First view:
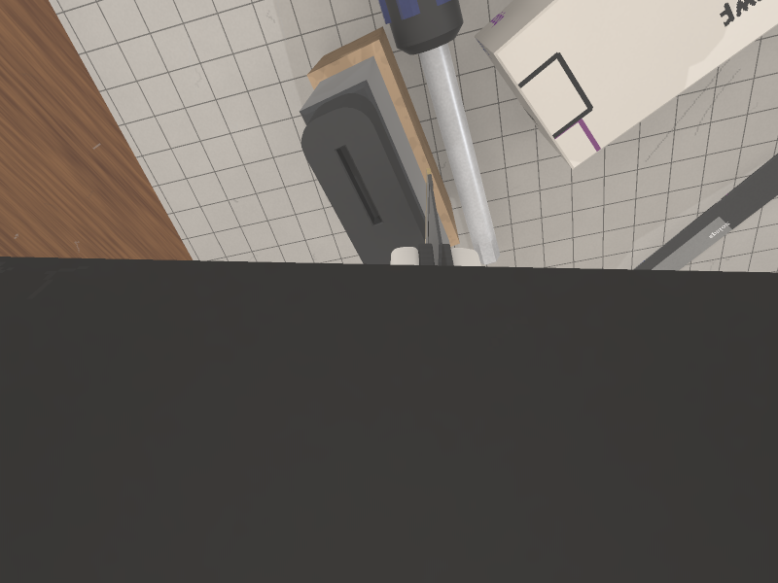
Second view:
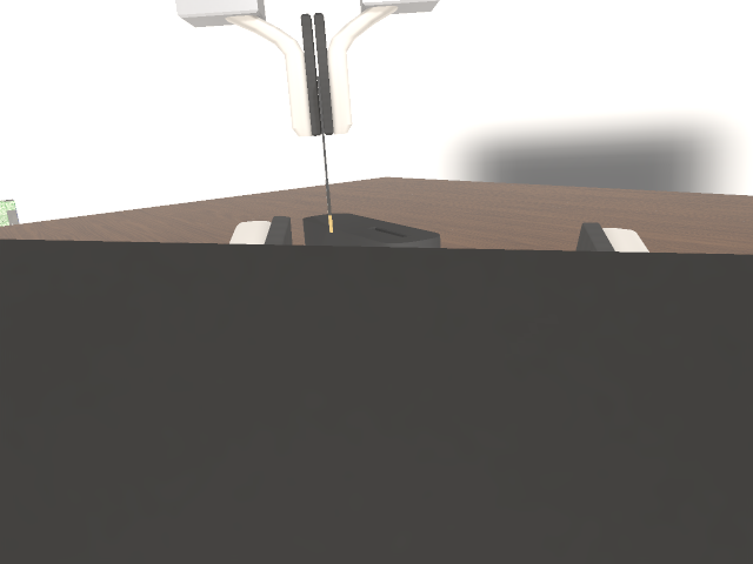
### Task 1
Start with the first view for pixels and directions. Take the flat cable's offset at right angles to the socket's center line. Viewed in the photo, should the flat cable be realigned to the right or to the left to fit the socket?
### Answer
Left
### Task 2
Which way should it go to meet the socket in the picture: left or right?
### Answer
Left
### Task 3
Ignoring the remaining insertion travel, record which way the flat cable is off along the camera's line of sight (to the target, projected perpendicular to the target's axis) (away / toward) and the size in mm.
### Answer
Away, 3.0 mm
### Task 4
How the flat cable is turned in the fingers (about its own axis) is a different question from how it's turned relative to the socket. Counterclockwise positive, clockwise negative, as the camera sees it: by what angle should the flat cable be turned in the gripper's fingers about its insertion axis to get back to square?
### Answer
-2.2°
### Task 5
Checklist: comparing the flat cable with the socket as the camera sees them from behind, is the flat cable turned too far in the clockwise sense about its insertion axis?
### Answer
Yes
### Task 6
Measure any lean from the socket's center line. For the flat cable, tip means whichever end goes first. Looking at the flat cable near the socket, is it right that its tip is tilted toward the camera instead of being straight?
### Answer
No
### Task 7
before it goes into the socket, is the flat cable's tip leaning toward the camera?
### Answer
no
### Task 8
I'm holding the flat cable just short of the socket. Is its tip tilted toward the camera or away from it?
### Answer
Away from the camera.
